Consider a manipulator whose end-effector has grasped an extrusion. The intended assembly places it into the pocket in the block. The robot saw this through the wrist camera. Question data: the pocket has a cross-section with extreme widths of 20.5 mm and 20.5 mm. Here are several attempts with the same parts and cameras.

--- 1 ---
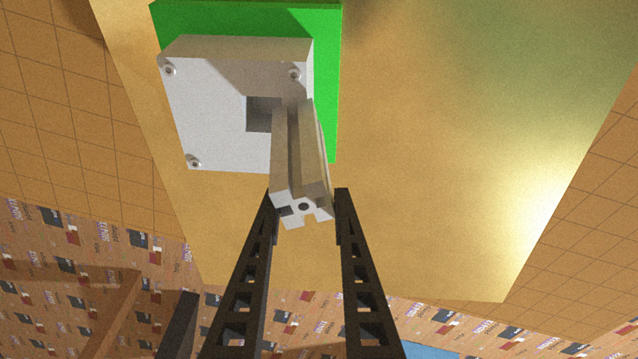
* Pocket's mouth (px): (262, 115)

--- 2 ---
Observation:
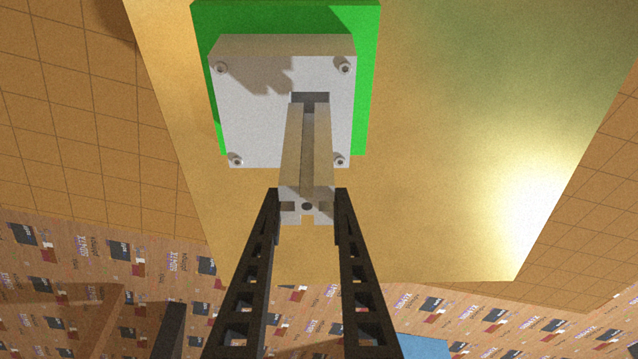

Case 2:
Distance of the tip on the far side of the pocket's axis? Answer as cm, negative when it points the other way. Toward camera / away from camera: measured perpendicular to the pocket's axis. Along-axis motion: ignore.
0.0
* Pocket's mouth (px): (309, 110)

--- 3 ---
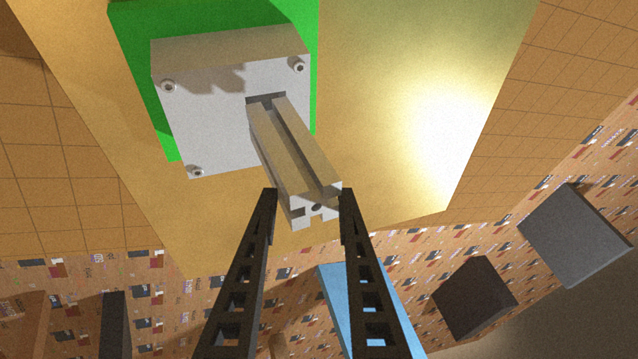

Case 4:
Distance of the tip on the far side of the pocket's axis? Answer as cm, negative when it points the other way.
-0.5
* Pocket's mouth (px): (267, 110)

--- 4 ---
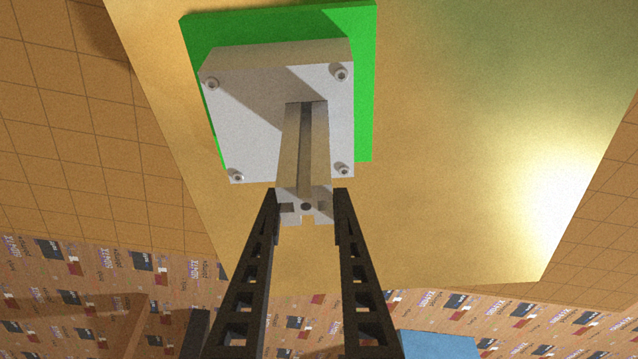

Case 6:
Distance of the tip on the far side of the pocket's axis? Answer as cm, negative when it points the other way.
0.0
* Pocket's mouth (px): (308, 120)

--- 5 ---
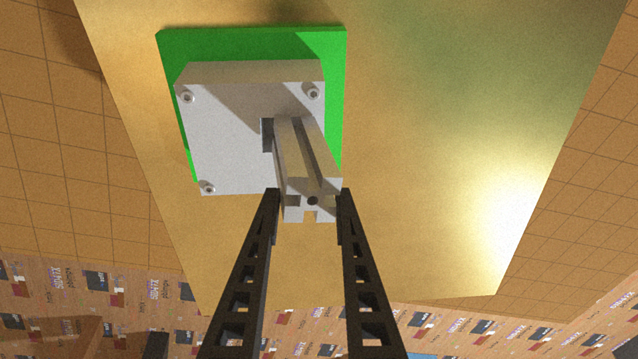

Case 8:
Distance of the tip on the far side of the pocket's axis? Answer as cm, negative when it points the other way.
-0.3
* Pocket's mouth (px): (280, 135)

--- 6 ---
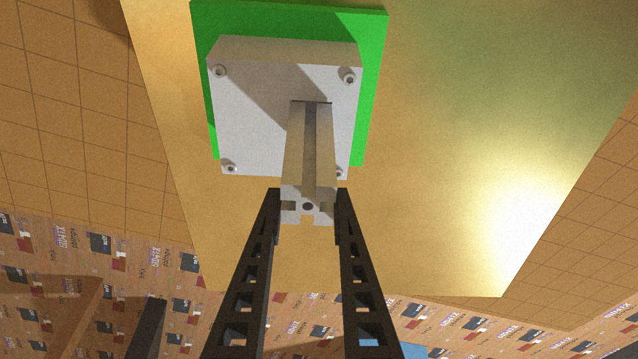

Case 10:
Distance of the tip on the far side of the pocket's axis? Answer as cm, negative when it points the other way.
0.0
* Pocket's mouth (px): (310, 119)

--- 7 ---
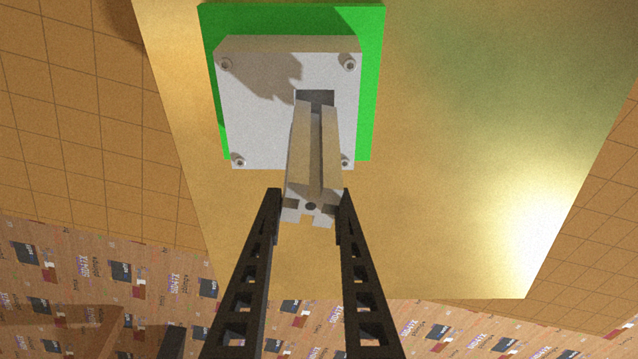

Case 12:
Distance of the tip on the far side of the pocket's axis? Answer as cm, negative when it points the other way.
0.2
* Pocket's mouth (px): (314, 108)

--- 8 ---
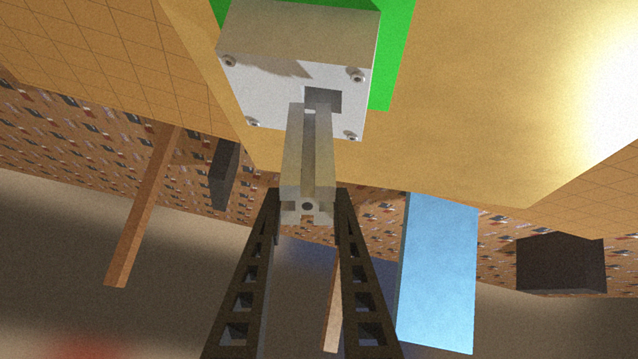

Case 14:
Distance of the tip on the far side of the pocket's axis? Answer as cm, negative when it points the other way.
0.1
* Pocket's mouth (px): (321, 100)
